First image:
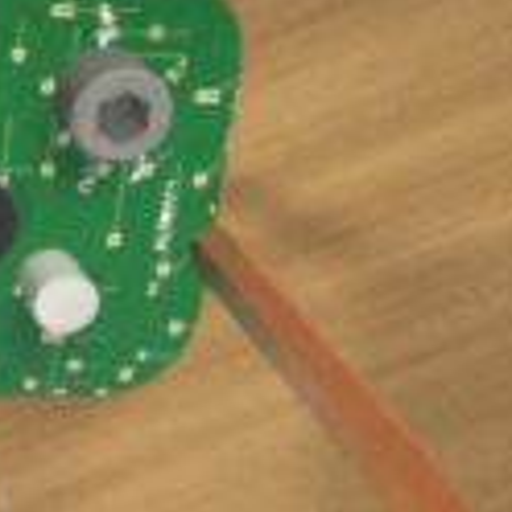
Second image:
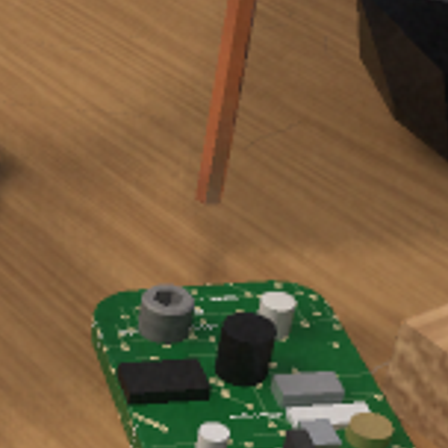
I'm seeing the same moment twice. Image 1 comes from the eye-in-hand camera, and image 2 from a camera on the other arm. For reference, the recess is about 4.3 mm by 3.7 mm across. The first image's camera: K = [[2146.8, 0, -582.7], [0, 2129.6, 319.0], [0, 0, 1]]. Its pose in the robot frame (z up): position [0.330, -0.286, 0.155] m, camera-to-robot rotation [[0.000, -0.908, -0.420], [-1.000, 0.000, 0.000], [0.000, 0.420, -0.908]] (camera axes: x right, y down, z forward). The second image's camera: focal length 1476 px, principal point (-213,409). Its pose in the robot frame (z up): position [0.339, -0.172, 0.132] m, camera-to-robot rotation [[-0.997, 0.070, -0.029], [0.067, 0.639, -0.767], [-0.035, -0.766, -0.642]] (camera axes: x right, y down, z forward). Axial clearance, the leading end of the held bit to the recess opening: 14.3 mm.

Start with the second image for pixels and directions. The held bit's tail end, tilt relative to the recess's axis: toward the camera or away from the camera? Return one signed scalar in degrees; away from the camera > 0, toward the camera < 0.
-1
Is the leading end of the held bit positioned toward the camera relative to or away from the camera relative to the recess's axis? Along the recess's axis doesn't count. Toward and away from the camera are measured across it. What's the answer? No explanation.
Away
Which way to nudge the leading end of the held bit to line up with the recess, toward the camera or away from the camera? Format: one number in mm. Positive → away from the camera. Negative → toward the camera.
-3.5
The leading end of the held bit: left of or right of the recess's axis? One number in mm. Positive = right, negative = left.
3.1
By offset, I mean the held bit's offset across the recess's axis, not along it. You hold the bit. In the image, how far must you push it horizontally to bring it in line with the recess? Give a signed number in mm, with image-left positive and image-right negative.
+3.1 mm
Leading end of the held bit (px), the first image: (212,248)
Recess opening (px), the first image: (123,118)
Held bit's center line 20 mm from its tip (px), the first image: (324,380)
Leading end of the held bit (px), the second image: (208,199)
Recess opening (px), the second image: (168,297)
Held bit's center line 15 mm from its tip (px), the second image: (225,99)
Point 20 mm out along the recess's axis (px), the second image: (188,173)
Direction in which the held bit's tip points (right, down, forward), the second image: [0.04, 0.76, 0.65]
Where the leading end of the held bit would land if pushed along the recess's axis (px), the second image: (193,286)
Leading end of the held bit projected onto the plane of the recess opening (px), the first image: (145,171)
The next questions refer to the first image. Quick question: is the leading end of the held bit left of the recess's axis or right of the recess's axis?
Right
